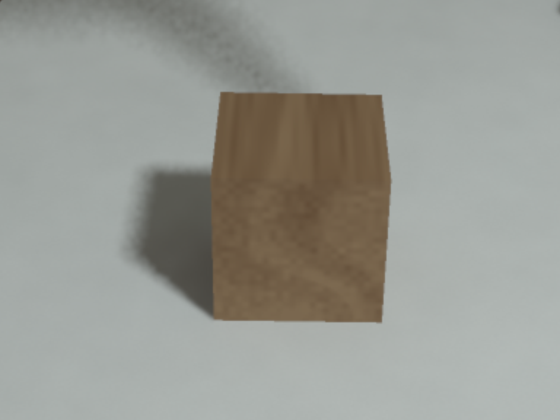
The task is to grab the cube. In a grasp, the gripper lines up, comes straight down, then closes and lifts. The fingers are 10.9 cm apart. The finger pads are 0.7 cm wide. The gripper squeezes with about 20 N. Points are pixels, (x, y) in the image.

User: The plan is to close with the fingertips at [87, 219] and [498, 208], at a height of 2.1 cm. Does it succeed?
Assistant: Yes
